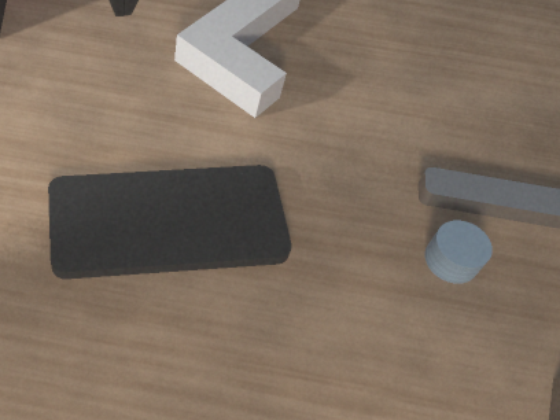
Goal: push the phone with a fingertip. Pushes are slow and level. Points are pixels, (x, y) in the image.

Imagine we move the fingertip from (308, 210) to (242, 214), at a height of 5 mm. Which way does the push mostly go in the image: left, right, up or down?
left

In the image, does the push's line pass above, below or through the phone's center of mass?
Through it

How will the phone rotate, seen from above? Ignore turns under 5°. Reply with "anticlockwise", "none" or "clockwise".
none
